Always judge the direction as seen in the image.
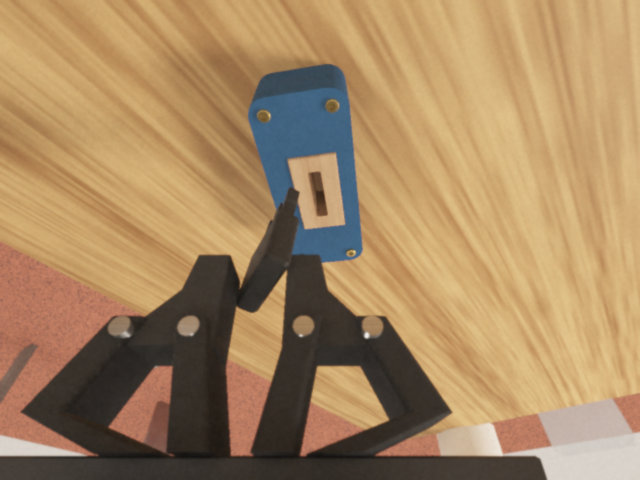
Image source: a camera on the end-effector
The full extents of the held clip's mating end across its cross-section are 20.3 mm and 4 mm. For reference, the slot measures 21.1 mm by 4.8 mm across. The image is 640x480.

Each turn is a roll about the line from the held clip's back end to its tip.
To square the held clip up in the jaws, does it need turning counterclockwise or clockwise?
Counterclockwise
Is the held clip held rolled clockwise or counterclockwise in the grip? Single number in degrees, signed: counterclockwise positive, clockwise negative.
-29.0
